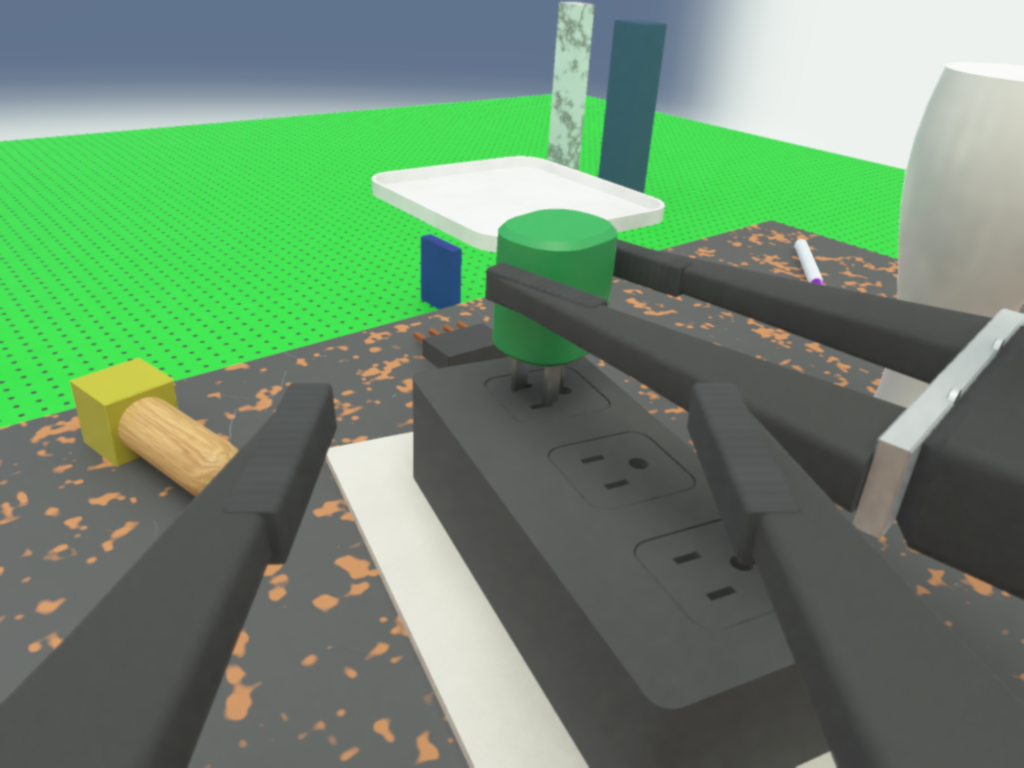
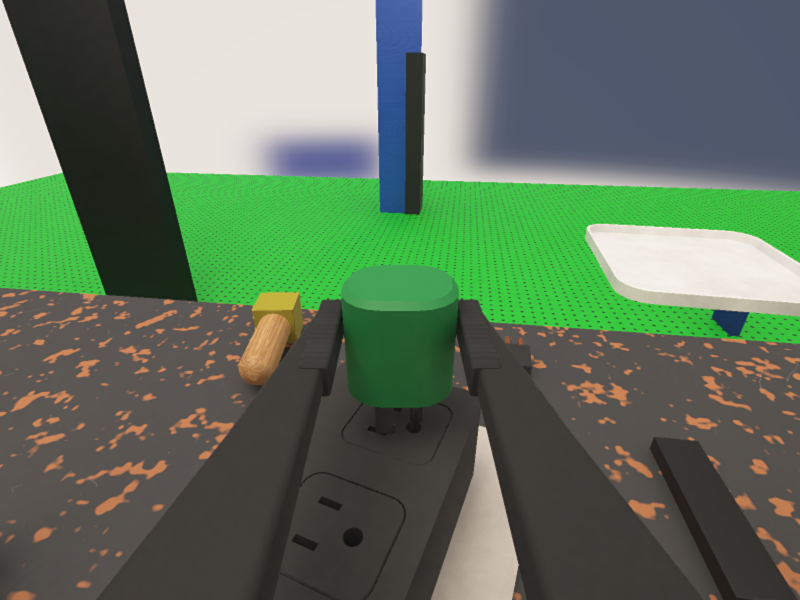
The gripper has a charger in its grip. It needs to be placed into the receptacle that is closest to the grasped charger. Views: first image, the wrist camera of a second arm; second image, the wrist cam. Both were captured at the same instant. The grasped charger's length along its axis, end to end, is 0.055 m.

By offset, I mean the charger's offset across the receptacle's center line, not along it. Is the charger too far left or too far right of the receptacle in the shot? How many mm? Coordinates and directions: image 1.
Left, 0.7 mm
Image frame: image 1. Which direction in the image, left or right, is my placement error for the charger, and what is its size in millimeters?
Left, 0.7 mm
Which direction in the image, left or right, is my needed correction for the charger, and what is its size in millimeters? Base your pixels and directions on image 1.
Right, 0.7 mm
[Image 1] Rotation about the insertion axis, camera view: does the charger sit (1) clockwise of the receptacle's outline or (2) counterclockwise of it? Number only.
2
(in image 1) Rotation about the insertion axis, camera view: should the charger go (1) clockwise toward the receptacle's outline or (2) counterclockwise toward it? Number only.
1
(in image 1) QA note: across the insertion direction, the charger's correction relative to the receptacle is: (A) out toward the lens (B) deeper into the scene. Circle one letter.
A
